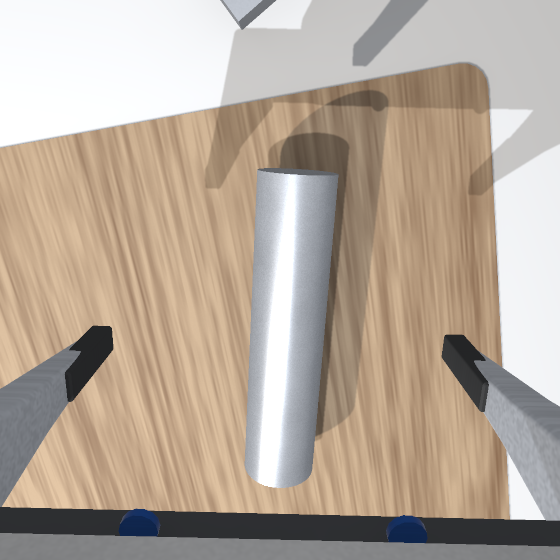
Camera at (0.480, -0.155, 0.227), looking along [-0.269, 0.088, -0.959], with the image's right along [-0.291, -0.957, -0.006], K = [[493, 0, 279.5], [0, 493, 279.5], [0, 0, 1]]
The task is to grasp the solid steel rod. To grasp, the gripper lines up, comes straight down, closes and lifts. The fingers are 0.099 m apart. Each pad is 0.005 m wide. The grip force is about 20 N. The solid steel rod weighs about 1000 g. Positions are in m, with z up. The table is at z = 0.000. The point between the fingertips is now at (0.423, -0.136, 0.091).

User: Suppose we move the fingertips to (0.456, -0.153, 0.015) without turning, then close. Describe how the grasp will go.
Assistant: It swings in the fingers, since they grip too far from its center of mass.

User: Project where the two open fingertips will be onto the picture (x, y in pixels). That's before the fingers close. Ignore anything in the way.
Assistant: (178, 188) and (410, 194)

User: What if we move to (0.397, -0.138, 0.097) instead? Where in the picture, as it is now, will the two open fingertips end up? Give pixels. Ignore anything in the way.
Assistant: (145, 421) and (473, 429)
